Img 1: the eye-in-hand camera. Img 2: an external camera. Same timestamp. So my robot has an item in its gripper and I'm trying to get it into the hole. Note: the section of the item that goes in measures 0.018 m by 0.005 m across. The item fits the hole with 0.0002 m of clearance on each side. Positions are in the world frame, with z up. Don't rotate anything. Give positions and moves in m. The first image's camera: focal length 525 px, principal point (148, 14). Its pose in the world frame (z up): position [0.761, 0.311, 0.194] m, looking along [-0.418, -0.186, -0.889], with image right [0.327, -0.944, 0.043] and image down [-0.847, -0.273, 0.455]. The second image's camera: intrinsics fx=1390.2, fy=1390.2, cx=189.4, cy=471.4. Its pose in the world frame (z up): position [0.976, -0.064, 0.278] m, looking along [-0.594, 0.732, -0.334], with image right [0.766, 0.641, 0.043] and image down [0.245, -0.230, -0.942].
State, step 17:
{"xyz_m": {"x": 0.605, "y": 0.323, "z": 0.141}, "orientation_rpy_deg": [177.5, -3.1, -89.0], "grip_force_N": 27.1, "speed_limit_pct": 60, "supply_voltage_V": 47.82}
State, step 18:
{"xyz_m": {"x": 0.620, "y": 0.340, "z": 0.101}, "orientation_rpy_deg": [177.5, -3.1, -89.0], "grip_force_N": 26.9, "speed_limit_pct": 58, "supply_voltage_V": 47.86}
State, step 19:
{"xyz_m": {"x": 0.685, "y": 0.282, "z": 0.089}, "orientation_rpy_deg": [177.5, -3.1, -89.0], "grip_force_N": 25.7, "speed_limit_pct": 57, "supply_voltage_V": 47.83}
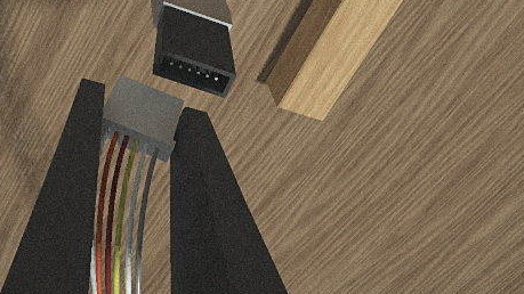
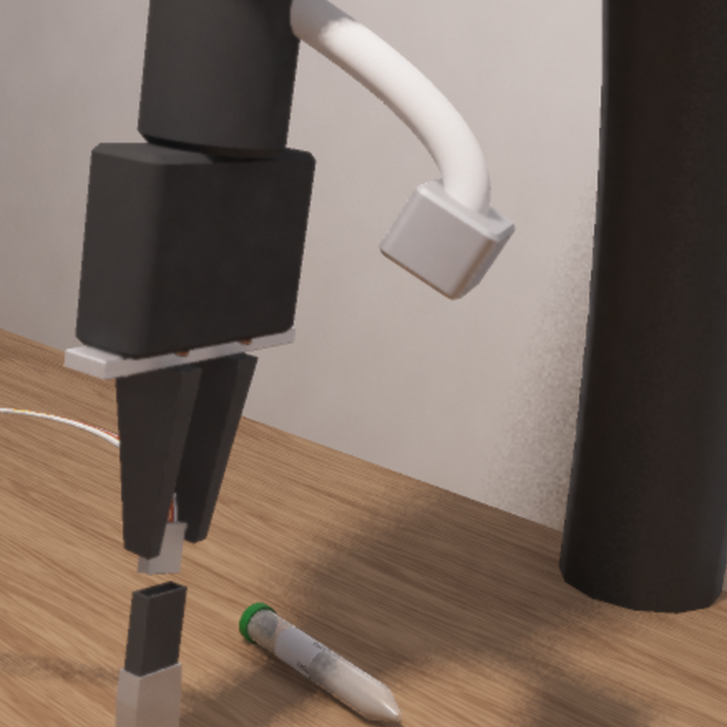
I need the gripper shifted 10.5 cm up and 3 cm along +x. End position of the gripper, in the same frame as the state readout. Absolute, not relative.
{"x": 0.715, "y": 0.282, "z": 0.194}
